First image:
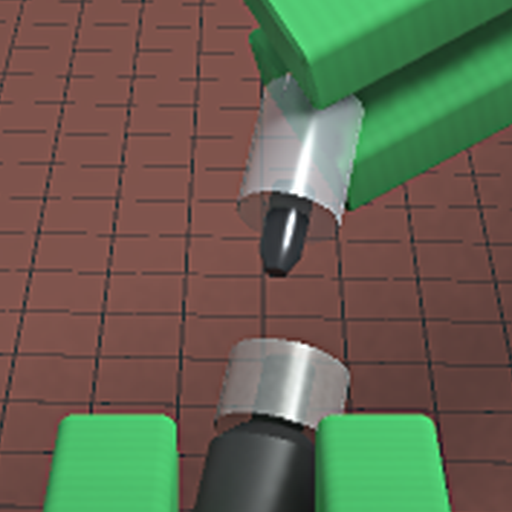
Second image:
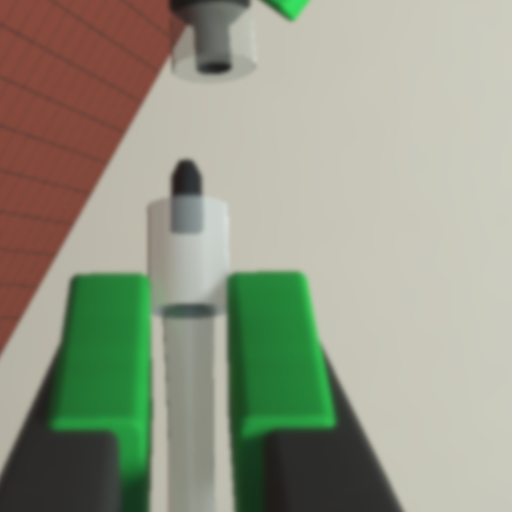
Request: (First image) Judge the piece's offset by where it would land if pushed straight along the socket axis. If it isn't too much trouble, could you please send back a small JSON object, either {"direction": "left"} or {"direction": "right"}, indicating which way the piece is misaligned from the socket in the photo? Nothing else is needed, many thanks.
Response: {"direction": "left"}
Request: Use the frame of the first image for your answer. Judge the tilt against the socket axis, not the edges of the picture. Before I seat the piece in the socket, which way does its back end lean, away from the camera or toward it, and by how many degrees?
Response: Away from the camera, by 2 degrees.
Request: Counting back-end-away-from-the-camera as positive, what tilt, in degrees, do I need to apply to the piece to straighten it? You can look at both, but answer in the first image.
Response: -2 degrees
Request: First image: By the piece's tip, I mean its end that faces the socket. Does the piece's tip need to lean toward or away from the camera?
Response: It needs to lean away from the camera.
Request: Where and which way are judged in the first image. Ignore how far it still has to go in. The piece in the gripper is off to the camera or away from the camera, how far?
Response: Away from the camera, 5 mm.
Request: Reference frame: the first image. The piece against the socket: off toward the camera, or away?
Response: away
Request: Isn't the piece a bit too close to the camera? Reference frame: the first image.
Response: No
